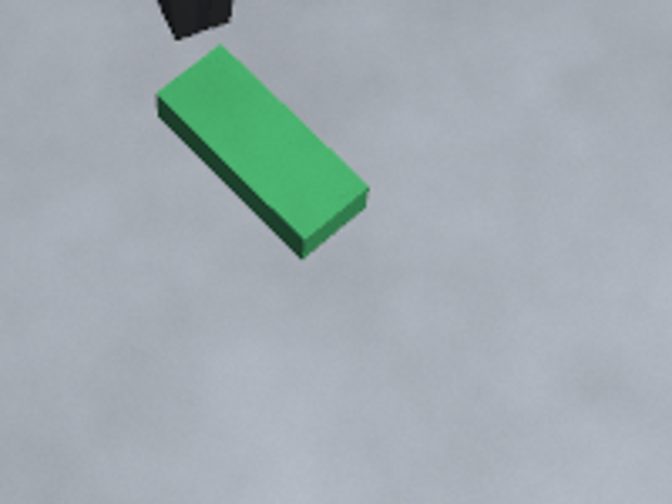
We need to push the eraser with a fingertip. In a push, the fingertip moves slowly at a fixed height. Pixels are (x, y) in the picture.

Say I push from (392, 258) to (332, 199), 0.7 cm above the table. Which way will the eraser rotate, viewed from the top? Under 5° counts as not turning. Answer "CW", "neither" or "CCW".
neither
